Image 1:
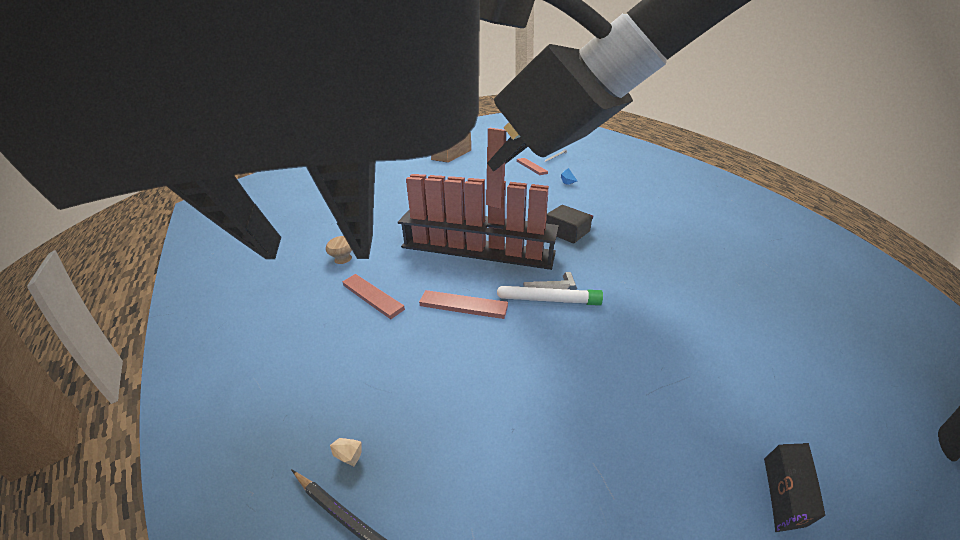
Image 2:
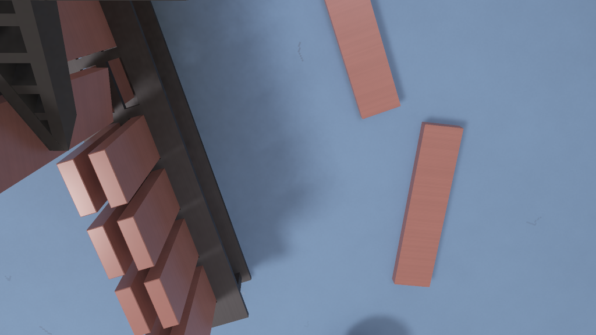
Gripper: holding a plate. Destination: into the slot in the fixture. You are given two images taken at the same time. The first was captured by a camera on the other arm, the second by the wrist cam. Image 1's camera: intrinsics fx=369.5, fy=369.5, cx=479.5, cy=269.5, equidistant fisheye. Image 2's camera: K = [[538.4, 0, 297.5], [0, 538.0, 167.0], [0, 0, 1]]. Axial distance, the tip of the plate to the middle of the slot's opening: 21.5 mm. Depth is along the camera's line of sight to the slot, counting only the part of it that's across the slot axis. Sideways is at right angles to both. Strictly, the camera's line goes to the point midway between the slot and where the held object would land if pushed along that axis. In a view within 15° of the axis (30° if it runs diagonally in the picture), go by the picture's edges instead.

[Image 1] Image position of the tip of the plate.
[494, 206]
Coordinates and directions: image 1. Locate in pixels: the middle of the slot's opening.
[494, 226]
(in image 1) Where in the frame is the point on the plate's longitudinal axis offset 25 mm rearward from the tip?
[495, 179]
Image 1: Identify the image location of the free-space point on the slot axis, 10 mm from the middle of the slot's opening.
[494, 217]
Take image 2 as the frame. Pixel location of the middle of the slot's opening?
[122, 83]
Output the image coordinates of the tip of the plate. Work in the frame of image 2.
[102, 95]
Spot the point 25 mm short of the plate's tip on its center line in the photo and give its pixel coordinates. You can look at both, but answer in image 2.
[66, 111]
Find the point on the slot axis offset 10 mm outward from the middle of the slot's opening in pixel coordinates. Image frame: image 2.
[114, 88]
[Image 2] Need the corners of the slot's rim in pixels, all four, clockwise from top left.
[105, 61], [120, 57], [139, 104], [124, 109]
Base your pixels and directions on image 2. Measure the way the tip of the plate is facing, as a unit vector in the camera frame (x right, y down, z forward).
[0.00, -0.29, 0.96]
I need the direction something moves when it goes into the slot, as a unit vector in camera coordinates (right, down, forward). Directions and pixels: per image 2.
[-0.05, -0.30, 0.95]
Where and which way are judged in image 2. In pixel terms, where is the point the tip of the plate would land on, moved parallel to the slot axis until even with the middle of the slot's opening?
[122, 83]
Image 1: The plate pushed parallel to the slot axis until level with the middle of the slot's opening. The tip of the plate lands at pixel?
[494, 226]
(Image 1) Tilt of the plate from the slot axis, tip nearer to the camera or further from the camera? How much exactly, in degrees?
2 deg nearer
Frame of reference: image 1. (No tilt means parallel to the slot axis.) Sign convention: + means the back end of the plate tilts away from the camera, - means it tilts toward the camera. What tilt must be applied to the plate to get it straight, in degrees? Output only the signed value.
-2
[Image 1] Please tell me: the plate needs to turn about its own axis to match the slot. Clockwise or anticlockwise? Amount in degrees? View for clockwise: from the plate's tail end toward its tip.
17 deg anticlockwise
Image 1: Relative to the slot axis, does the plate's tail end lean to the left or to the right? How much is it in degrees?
2 deg right
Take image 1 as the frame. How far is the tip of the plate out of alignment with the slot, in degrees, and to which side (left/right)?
2 degrees, left
